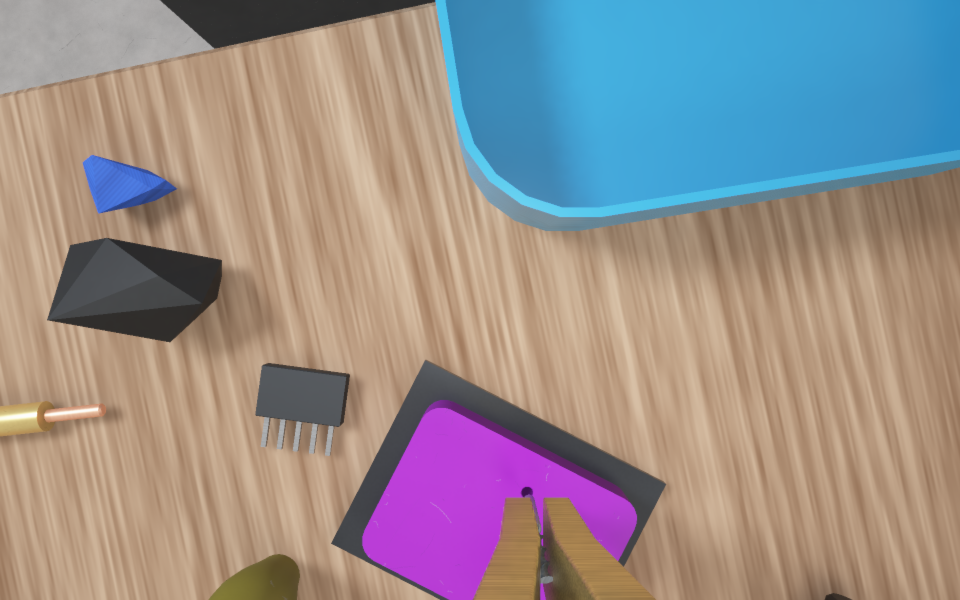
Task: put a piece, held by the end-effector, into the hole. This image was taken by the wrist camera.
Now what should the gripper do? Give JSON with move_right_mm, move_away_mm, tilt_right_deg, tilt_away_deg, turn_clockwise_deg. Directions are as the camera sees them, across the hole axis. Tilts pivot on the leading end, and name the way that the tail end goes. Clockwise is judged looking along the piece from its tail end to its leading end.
{"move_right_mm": -0.1, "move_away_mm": 0.1, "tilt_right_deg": 0, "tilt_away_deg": 0, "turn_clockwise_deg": 0}

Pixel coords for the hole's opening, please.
(527, 492)

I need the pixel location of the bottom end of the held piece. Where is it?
(528, 499)

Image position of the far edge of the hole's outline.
(528, 498)

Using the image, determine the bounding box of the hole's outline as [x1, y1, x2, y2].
[521, 487, 533, 498]

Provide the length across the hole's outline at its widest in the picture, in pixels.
12 px

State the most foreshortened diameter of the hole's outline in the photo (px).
12 px

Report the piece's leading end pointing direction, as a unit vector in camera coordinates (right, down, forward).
[0.00, 0.00, 1.00]

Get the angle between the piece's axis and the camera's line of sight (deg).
17°

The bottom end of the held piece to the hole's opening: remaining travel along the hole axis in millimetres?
7.0 mm

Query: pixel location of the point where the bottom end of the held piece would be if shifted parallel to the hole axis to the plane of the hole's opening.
(527, 492)
